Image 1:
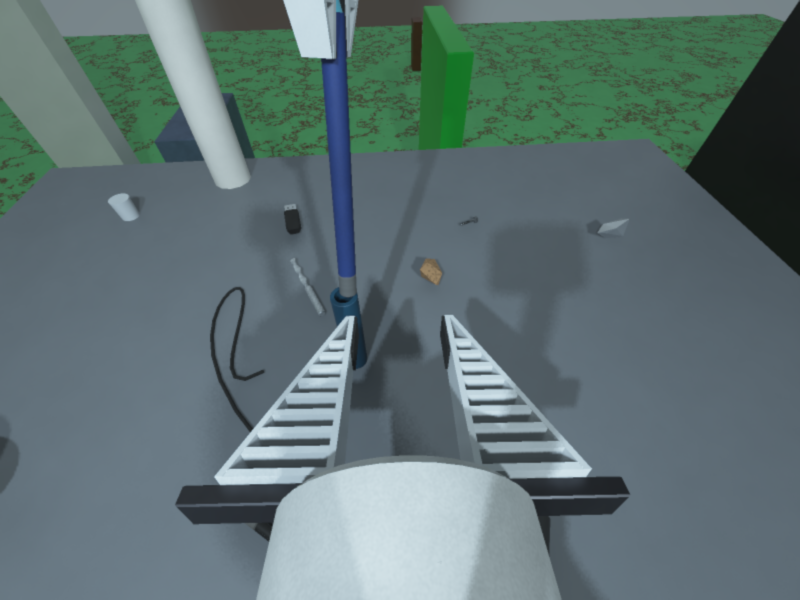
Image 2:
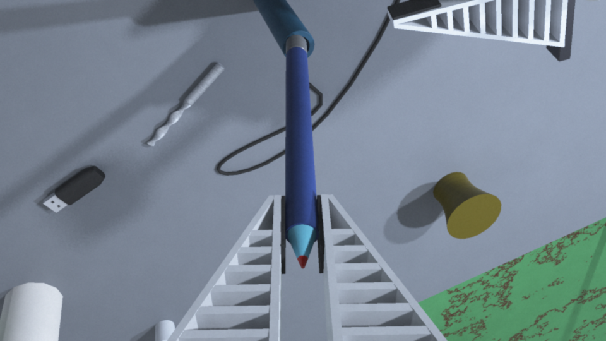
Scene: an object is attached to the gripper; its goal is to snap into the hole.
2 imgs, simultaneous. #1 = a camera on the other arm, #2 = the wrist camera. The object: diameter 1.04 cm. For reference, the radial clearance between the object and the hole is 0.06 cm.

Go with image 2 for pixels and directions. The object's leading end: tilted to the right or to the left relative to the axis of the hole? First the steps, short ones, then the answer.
Leading end at (296, 43)
50 mm back along its center line: (297, 94)
If it were straight, that would be at (326, 90)
The difference has a component of 27.8 px to the left
At about 2.24 px/mm, that's 27.8 / 2.24 = 12.4 mm
Its rear end leans asin(12.4 / 50) = 14° that way, so its leading end points to the right
Answer: right
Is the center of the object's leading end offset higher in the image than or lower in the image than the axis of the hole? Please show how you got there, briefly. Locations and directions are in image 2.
Leading end at (296, 43), hole at (298, 46)
Gap along the axis ≈ 1.2 mm
Pushed straight in, it lands at (295, 42)
Its miss has a component of 4.8 px toward the top of the picture
Scale that way ≈ 1.84 px/mm
Offset = 4.8 / 1.84 = 2.6 mm
Answer: higher
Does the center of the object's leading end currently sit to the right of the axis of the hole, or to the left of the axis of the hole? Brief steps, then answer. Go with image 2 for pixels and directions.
Leading end at (296, 43), hole at (298, 46)
Gap along the axis ≈ 1.2 mm
Pushed straight in, it lands at (295, 42)
Its miss has a component of 3.3 px to the left
Scale that way ≈ 1.9 px/mm
Offset = 3.3 / 1.9 = 1.7 mm
Answer: left
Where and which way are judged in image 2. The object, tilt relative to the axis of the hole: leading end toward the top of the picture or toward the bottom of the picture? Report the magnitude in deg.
1 deg up
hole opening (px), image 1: (343, 295)
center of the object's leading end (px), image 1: (348, 293)
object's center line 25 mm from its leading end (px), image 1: (346, 257)
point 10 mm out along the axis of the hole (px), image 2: (304, 55)
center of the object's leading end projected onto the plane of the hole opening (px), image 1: (348, 294)
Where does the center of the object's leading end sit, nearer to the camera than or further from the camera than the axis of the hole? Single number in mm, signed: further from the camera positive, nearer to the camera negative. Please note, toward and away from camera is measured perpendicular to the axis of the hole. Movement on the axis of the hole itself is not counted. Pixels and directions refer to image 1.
0.3
